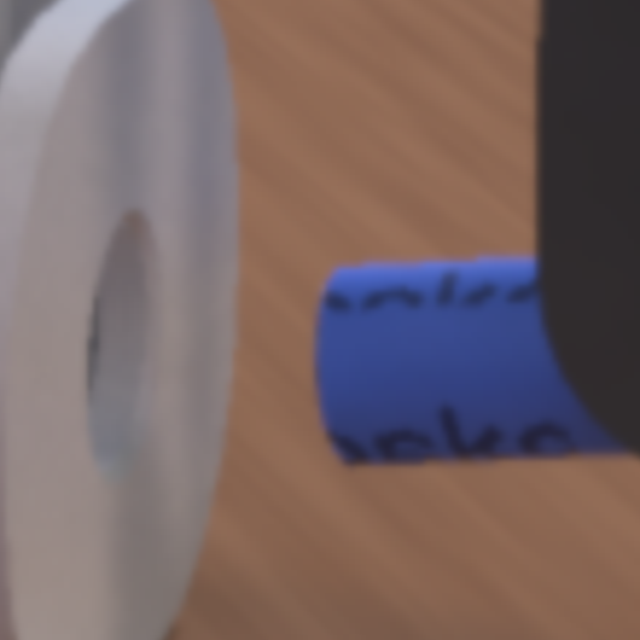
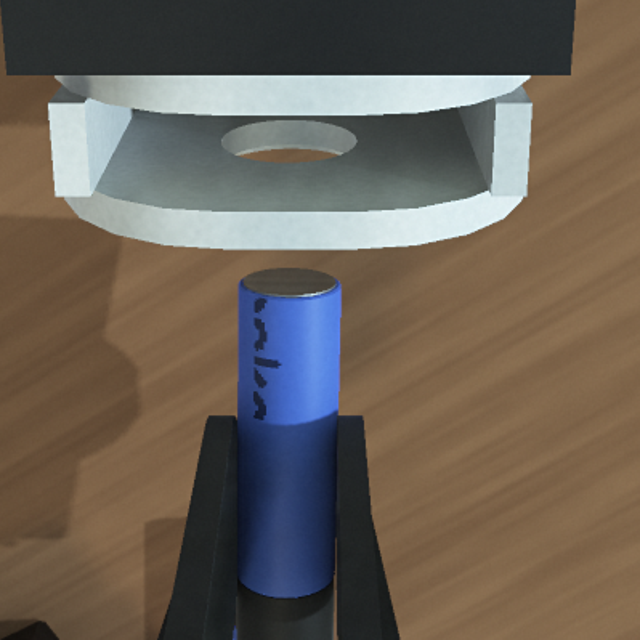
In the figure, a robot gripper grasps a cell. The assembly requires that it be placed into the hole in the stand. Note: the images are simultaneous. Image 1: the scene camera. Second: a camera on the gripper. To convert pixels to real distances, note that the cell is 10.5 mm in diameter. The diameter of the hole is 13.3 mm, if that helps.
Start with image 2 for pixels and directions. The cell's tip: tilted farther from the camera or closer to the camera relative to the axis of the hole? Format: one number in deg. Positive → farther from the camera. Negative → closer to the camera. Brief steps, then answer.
Tip at (289, 281)
30 mm back along its center line: (286, 550)
If it were straight, that would be at (292, 528)
The difference has a component of 24.7 px closer to the camera
At about 5.87 px/mm, that's 24.7 / 5.87 = 4.2 mm
Its rear end leans asin(4.2 / 30) = 8° that way, so its tip points farther from the camera
Answer: +8
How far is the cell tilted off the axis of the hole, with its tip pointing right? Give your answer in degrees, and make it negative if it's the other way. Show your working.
Tip at (289, 281)
30 mm back along its center line: (286, 550)
If it were straight, that would be at (292, 528)
The difference has a component of 6.0 px left
At about 9.22 px/mm, that's 6.0 / 9.22 = 0.7 mm
Its rear end leans asin(0.7 / 30) = 1° that way, so its tip points right
Answer: +1
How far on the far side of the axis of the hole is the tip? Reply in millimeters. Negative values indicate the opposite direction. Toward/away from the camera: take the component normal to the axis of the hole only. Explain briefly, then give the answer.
Image 2: tip at (289, 281), hole at (289, 172)
Image 1: tip at (340, 367), hole at (125, 347)
Let g be the gap along the axis, d the offset away from image 2's camera, and s the offset to the right in image 2
s ≈ -0.1 mm
In image 2 it looks 11.1 mm out along the axis: 0.94 g - 0.34 d = 11.1
In image 1 it looks 0.1 mm across the axis (down is positive): 0.96 d - 0.29 s = 0.1
Solving: g = 11.8 mm, d = 0.1 mm
Answer: +0.1
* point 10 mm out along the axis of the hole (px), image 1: (308, 363)
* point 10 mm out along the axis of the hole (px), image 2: (290, 265)
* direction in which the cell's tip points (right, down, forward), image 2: [0.02, -0.98, -0.19]
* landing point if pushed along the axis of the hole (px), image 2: (288, 172)
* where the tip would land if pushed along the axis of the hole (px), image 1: (124, 348)
